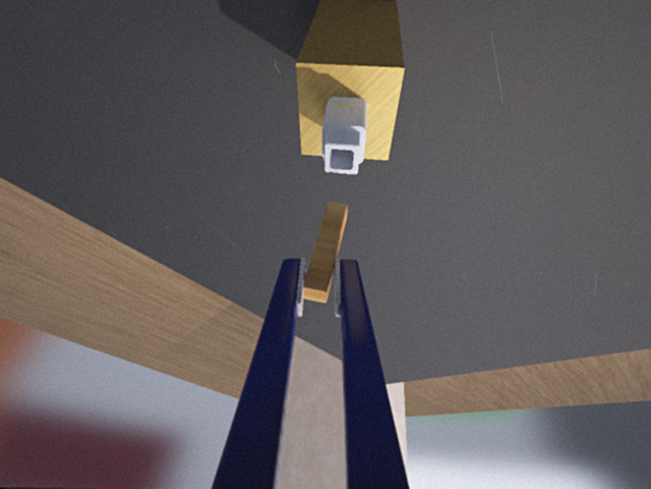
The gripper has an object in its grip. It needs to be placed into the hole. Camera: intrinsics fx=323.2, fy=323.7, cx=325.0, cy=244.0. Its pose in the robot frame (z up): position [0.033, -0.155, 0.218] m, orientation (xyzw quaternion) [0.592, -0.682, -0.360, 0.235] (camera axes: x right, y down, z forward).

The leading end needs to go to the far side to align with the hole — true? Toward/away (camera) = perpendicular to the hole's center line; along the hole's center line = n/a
No
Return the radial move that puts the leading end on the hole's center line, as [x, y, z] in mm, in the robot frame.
[18.2, -3.9, 0.0]
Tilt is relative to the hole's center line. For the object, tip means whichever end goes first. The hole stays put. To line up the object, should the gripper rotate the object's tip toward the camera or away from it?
Rotate the tip 4° away from the camera.
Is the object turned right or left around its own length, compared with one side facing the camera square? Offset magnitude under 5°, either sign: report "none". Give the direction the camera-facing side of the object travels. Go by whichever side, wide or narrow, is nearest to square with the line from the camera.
Left
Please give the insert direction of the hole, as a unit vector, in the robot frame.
[0.00, 0.00, -1.00]
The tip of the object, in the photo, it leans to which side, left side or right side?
right
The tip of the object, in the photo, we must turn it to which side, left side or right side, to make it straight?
left
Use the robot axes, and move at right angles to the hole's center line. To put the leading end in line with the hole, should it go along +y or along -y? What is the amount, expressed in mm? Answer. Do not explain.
-y, 3.9 mm
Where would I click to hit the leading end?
(337, 210)
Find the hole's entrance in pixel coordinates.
(341, 159)
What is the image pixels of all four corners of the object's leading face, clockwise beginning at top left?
(327, 201), (347, 204), (346, 218), (327, 215)
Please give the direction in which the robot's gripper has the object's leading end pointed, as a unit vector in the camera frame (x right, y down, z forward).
[0.22, -0.79, 0.57]
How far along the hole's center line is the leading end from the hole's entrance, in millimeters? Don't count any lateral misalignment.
7.7 mm
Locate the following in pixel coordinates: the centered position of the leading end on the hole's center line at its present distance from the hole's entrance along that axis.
(339, 172)
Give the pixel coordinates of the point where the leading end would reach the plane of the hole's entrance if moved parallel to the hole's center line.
(338, 197)
